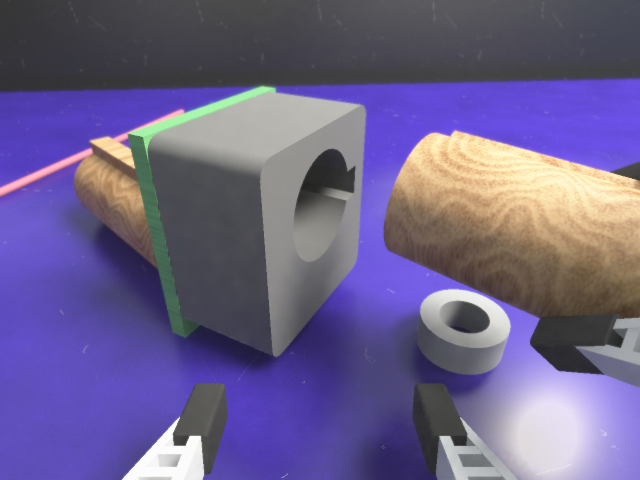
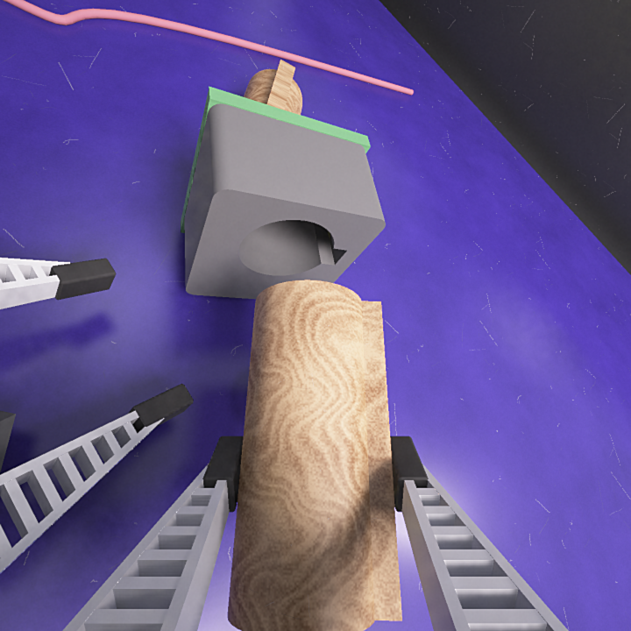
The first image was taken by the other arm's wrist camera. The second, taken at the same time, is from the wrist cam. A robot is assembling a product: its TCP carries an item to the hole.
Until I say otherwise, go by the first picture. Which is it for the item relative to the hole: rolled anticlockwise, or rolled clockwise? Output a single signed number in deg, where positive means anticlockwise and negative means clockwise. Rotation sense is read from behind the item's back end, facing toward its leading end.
24.9
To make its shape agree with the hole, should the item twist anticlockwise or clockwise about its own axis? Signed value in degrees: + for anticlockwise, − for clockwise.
-24.9
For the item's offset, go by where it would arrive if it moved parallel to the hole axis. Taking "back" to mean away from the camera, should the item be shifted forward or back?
back
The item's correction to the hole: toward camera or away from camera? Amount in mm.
Away from camera, 7 mm.
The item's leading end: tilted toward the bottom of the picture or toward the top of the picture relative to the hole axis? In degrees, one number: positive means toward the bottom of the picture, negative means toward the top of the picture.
-7.4
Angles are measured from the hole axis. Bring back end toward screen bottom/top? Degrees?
Toward screen top, 7.4°
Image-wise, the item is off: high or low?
High
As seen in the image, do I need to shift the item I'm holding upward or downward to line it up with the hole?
downward
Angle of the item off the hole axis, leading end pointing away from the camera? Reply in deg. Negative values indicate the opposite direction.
6.2
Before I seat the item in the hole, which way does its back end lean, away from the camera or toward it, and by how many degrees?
Toward the camera, by 6.2 degrees.
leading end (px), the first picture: (416, 194)
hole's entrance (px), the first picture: (323, 206)
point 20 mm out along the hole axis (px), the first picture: (371, 218)
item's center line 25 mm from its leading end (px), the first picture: (489, 221)
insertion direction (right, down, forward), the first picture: [-0.88, -0.25, 0.41]
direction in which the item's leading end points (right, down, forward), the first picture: [-0.79, -0.37, 0.48]
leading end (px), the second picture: (308, 306)
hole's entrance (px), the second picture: (287, 250)
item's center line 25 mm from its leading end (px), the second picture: (307, 368)
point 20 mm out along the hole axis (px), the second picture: (292, 288)
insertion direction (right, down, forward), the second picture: [-0.15, -0.90, 0.40]
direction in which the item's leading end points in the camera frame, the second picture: [0.01, -0.91, 0.41]
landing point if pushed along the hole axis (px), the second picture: (296, 232)
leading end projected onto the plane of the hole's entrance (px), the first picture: (322, 174)
